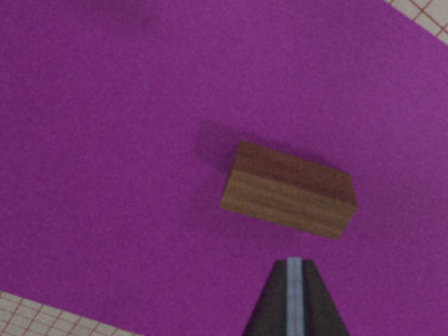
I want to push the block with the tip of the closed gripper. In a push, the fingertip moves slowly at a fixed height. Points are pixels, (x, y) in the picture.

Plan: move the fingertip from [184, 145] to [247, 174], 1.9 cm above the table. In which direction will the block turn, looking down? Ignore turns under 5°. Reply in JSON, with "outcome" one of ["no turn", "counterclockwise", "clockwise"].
{"outcome": "no turn"}
